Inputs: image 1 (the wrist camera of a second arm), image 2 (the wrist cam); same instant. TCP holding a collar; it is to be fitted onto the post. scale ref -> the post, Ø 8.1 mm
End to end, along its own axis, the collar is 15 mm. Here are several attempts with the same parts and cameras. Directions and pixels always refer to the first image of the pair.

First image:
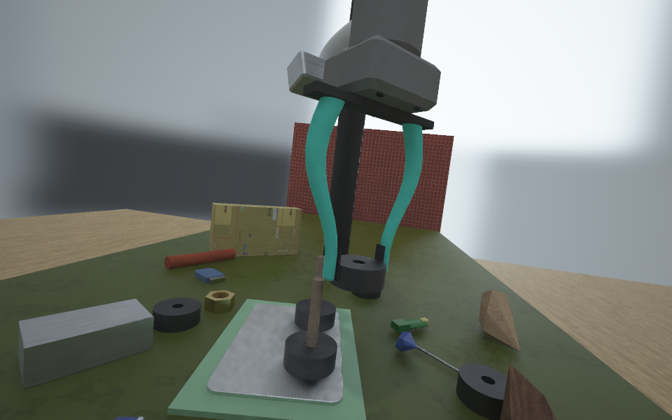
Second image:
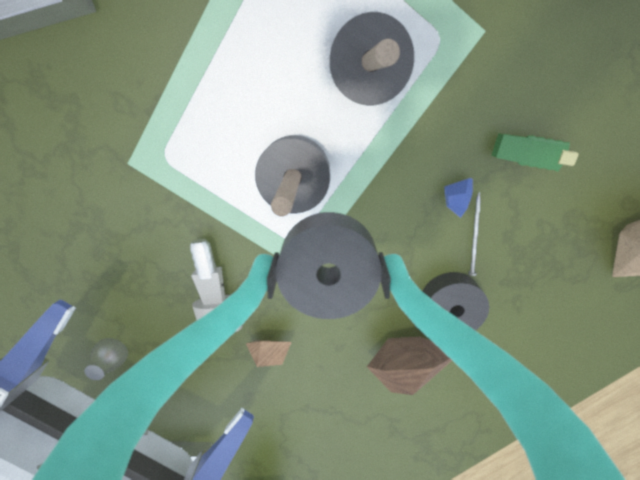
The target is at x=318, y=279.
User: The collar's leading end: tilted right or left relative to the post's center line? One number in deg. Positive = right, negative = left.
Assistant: 0

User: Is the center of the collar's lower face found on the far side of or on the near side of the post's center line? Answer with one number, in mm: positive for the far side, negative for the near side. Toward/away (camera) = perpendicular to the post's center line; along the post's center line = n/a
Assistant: -4
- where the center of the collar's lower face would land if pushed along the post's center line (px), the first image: x=356, y=285
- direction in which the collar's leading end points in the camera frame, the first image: [-0.11, 0.99, 0.09]

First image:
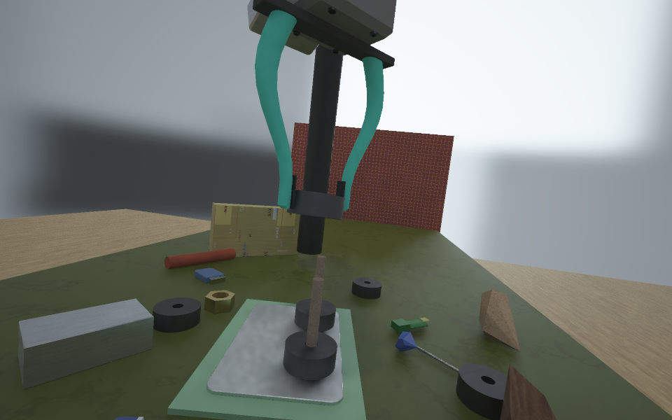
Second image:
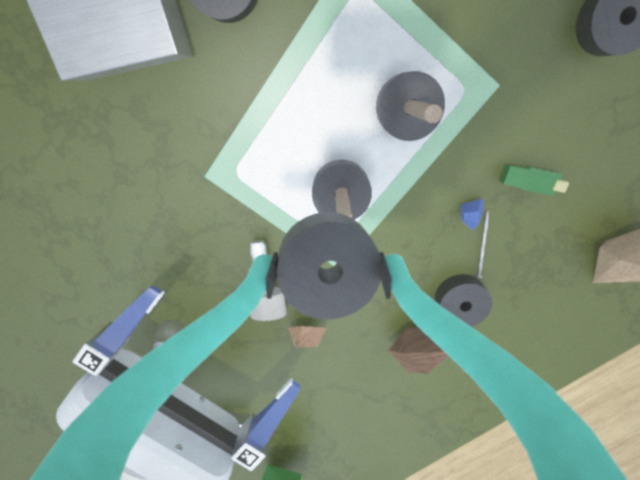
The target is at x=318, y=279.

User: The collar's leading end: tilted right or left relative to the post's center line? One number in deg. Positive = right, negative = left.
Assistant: -2

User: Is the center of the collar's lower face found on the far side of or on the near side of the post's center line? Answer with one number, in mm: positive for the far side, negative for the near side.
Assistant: -5
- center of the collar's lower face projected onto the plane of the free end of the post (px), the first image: x=307, y=280
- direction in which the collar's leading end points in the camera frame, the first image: [-0.14, 0.99, -0.03]

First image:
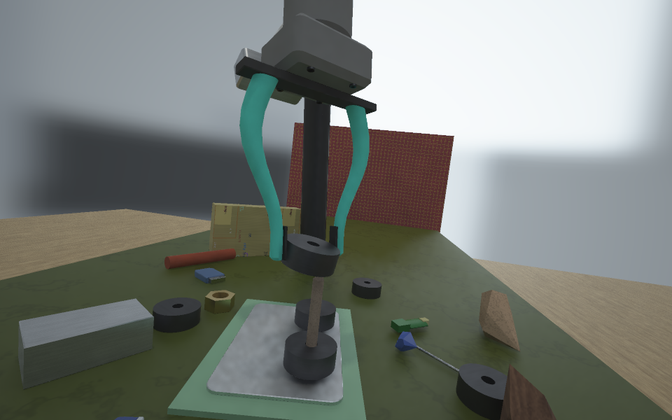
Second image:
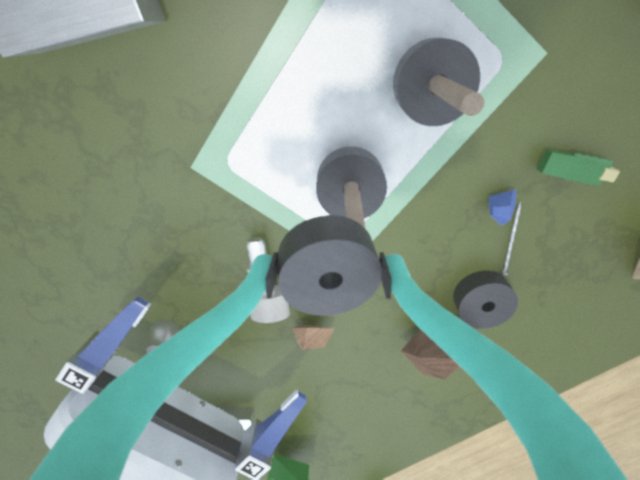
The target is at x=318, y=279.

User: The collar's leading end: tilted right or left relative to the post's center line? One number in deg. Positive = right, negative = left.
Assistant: -11

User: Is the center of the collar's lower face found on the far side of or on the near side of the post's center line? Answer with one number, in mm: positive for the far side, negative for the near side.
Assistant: -10
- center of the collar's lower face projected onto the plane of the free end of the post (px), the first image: x=304, y=282
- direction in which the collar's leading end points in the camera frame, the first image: [-0.30, 0.94, 0.13]
